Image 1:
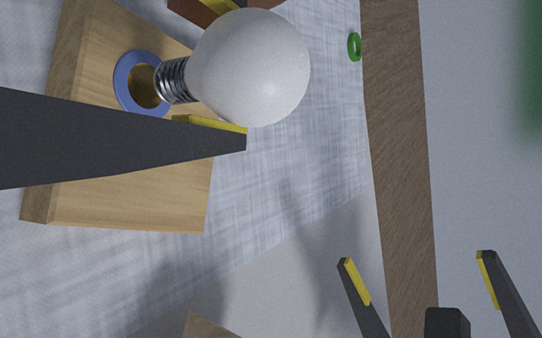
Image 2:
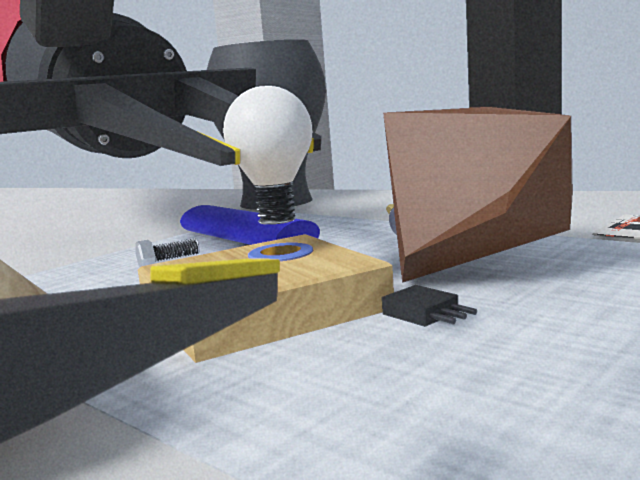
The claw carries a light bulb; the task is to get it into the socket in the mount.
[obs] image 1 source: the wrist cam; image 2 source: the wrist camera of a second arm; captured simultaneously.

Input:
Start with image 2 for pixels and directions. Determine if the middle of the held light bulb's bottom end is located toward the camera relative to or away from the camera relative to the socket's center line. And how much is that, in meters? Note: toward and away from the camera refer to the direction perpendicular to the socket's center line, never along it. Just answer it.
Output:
0.000 m
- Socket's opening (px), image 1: (146, 86)
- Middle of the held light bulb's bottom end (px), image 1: (169, 82)
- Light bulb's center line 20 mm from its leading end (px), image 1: (218, 75)
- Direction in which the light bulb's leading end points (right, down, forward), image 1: [-0.83, -0.01, 0.56]
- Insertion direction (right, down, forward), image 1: [-0.83, -0.02, 0.55]
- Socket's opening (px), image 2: (280, 250)
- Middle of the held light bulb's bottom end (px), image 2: (277, 220)
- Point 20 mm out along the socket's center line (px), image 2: (275, 195)
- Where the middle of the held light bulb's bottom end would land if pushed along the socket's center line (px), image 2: (280, 250)
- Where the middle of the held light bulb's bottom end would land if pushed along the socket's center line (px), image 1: (146, 86)
